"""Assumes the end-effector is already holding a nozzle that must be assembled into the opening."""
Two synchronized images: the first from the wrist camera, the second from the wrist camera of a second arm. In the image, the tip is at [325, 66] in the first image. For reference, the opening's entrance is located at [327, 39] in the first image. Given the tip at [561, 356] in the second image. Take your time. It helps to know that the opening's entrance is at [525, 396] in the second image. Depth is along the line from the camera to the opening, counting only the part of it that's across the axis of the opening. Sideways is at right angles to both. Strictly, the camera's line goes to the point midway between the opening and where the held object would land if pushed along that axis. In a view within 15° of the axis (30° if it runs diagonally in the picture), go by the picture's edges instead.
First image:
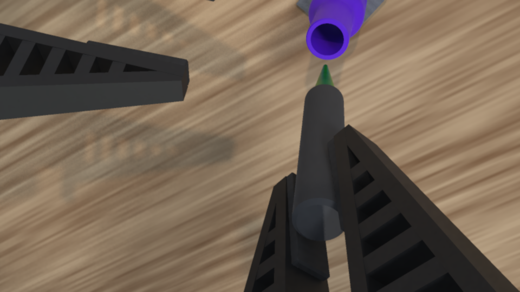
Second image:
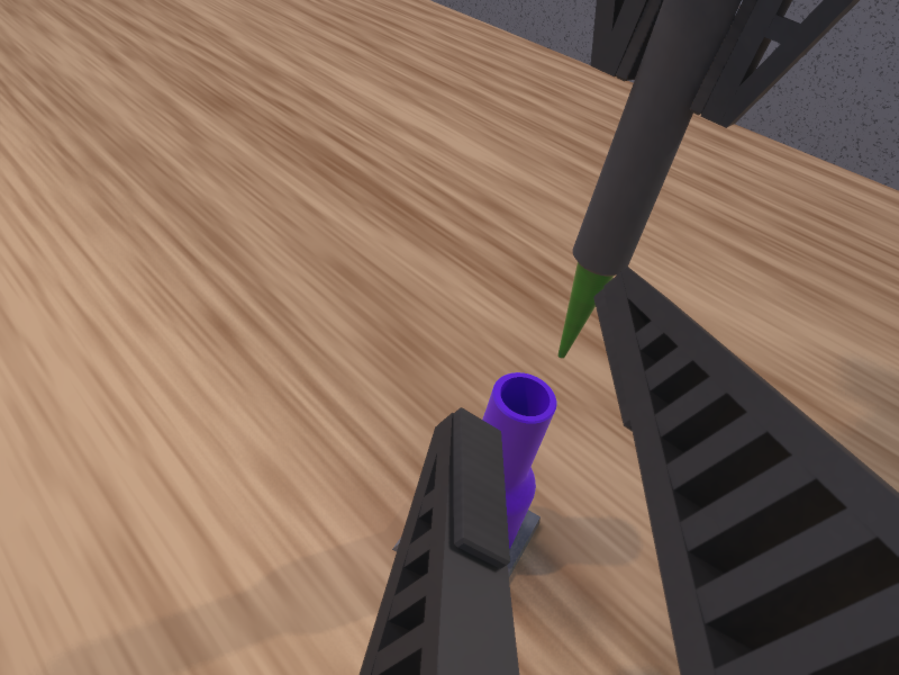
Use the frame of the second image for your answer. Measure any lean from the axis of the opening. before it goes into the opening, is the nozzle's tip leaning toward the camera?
yes
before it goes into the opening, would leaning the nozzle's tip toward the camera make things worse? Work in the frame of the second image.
yes
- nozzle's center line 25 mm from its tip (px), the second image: [597, 265]
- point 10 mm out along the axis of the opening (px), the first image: [324, 48]
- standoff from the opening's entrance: 12.8 mm
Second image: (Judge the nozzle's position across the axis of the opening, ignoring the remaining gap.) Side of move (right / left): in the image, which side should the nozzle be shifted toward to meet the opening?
Left
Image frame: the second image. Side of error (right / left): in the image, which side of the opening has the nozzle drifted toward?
Right
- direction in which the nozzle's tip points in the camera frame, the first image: [0.12, -0.52, 0.85]
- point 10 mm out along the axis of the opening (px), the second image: [536, 367]
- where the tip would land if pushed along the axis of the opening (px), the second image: [546, 392]
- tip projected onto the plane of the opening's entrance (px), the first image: [329, 54]
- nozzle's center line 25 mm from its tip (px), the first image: [324, 99]
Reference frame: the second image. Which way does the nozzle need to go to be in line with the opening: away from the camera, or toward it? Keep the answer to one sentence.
It needs to go toward the camera.
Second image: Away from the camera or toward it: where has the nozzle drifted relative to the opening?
Away from it
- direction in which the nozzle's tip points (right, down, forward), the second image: [-0.20, 0.76, 0.62]
